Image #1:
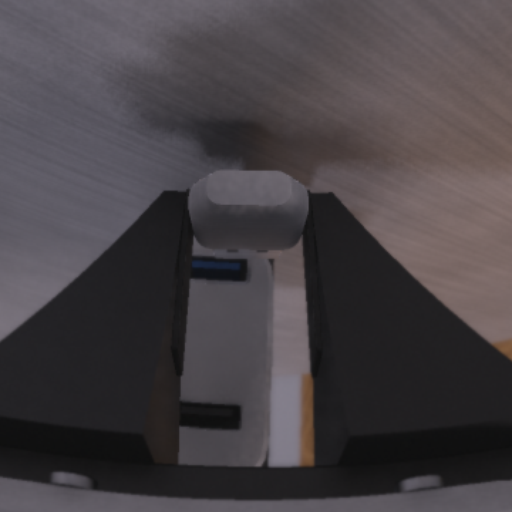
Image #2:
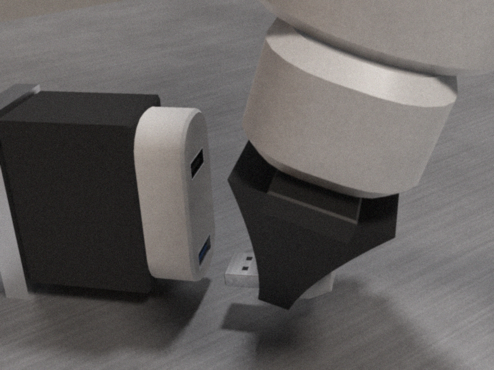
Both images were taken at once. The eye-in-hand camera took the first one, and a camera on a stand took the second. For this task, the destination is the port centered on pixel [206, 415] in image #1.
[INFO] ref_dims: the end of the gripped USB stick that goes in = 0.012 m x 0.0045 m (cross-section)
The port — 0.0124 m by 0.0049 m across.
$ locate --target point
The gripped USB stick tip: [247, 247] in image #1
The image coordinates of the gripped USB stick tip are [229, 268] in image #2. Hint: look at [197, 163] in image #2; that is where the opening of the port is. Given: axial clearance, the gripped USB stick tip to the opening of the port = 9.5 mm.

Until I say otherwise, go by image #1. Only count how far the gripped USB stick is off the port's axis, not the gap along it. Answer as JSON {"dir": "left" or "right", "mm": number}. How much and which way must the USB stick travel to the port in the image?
{"dir": "left", "mm": 7.3}
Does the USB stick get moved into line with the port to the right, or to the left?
left
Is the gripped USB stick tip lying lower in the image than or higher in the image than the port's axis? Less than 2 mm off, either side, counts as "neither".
higher
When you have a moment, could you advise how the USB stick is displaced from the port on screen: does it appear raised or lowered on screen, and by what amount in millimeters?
Raised, 31.3 mm
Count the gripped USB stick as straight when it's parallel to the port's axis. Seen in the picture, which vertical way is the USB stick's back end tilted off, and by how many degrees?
Down, 2°
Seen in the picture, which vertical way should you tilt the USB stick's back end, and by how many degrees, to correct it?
Up, 2°
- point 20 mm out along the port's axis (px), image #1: [199, 409]
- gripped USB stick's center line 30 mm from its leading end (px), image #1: [248, 190]
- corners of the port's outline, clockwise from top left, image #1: [173, 400], [240, 405], [239, 430], [171, 425]
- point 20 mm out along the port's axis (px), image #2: [264, 166]
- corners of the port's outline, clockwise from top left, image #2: [202, 147], [203, 162], [191, 180], [190, 164]
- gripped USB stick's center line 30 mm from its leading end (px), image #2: [329, 274]
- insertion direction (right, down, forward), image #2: [-0.97, -0.06, 0.22]
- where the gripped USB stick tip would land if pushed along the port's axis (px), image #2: [199, 266]
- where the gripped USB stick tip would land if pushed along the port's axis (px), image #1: [247, 262]
